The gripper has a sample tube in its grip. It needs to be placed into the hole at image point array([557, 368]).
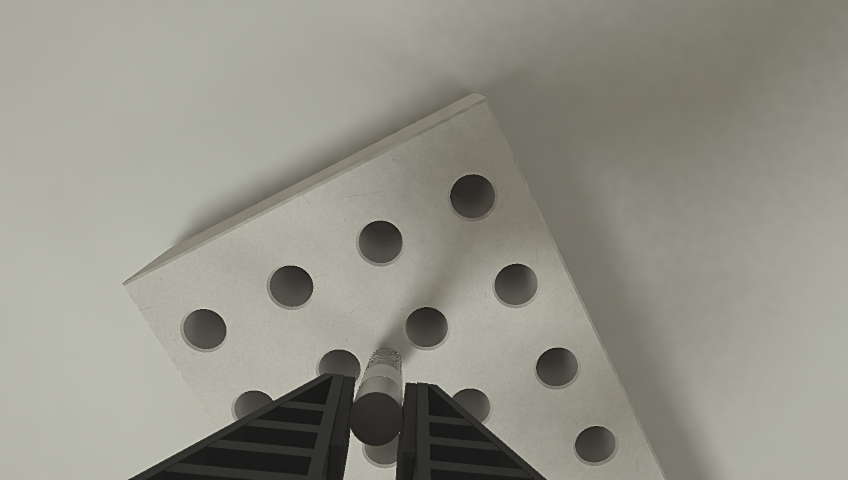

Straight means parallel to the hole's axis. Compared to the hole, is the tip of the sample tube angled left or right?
Left.
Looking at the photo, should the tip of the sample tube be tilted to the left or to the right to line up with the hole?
To the right.
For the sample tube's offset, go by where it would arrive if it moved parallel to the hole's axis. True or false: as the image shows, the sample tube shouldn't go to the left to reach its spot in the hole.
True
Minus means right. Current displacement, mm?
46.5 mm
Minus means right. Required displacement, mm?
-46.5 mm
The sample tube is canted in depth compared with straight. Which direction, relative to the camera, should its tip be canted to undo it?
Toward the camera
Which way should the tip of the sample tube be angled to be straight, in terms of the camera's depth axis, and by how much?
Toward the camera, 16°
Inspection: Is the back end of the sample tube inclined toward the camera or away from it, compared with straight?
The back end is inclined 16° toward the camera.
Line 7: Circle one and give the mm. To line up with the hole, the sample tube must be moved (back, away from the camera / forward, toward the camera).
Back, away from the camera, 12.0 mm
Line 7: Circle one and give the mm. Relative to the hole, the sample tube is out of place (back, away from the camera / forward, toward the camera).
Forward, toward the camera, 12.0 mm
